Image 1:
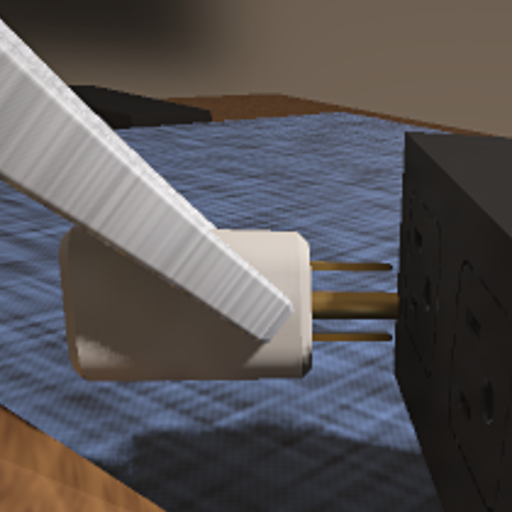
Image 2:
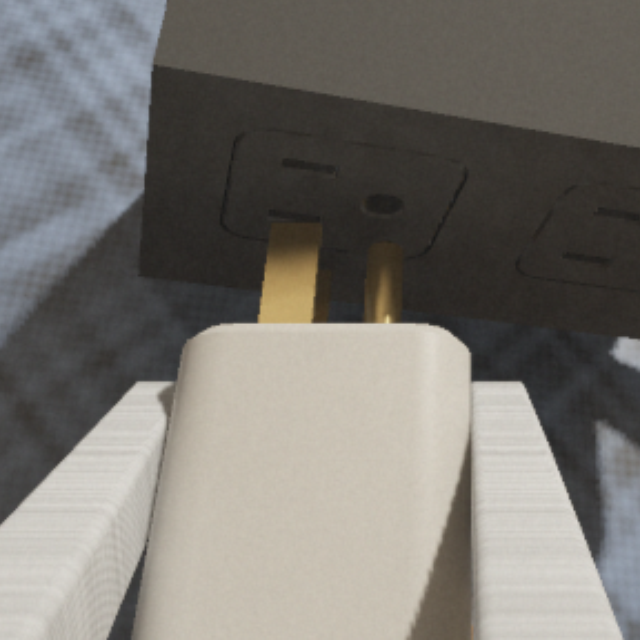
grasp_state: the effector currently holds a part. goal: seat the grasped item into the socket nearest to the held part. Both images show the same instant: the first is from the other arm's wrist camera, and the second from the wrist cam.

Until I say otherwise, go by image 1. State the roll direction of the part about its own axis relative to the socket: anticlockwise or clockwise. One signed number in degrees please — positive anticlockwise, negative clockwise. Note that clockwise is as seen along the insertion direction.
16
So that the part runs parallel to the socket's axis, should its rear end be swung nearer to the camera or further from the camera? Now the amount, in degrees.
0 degrees
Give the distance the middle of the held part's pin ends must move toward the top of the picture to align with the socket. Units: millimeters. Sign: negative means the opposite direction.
3.9
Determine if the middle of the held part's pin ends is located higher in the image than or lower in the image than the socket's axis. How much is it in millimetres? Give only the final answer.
lower, 3.9 mm
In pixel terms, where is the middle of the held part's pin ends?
(393, 303)
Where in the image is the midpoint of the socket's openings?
(420, 282)
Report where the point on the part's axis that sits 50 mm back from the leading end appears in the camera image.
(97, 301)
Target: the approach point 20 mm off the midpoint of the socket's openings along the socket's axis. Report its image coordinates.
(309, 280)
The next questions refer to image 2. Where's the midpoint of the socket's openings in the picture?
(339, 200)
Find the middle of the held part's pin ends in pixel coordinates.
(341, 247)
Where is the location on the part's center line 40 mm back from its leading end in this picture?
(315, 571)
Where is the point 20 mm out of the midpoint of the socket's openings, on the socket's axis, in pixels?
(327, 341)
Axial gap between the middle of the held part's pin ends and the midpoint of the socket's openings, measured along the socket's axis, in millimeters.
5.0 mm
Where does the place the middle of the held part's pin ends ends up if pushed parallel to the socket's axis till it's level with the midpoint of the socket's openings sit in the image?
(344, 215)
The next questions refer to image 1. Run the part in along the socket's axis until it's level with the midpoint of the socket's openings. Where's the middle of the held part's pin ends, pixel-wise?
(421, 304)
